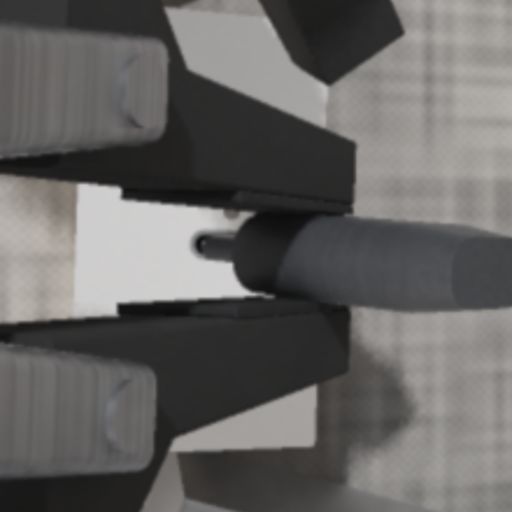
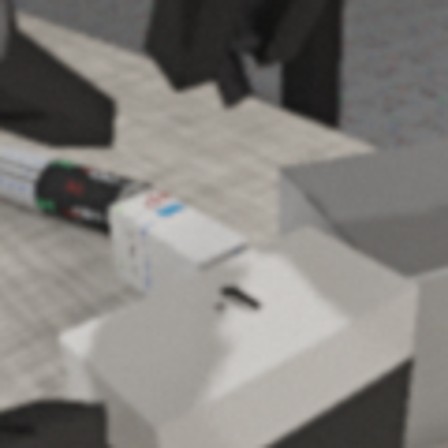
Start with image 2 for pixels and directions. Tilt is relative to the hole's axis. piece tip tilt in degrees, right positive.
19

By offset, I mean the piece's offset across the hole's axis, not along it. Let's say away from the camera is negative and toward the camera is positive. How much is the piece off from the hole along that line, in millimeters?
+1.7 mm

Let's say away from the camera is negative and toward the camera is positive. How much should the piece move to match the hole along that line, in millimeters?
-1.7 mm

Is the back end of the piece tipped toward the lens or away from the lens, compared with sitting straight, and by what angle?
Away from the lens, 30°

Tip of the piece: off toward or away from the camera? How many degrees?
Toward, 30°

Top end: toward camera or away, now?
away

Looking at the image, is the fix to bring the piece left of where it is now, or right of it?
The fix is to bring it left.
